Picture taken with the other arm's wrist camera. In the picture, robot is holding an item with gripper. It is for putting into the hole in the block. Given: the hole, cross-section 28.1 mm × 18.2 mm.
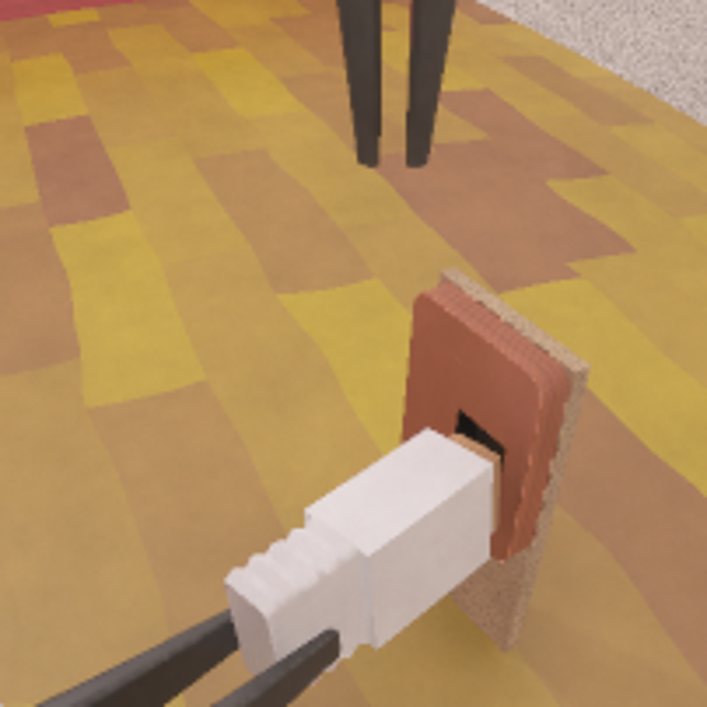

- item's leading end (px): (479, 479)
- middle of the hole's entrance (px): (474, 468)
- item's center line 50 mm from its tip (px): (337, 585)
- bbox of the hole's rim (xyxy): [448, 409, 504, 525]
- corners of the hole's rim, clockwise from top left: (459, 409), (504, 448), (489, 525), (448, 485)
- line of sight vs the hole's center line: 58°
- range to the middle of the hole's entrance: 24.0 cm
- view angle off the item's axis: 55°
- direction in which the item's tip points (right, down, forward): [0.71, -0.44, 0.56]
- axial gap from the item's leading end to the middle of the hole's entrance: 3 mm
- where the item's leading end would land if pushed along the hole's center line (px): (488, 475)
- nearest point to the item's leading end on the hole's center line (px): (465, 472)
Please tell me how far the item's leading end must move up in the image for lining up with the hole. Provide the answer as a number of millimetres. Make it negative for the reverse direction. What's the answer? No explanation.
+3
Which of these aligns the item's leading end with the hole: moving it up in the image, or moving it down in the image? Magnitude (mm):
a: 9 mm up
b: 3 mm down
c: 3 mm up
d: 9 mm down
c
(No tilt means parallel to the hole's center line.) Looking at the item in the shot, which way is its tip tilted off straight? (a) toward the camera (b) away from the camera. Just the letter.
b
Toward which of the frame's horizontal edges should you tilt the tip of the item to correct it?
Toward the bottom edge
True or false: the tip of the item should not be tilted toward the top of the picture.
True
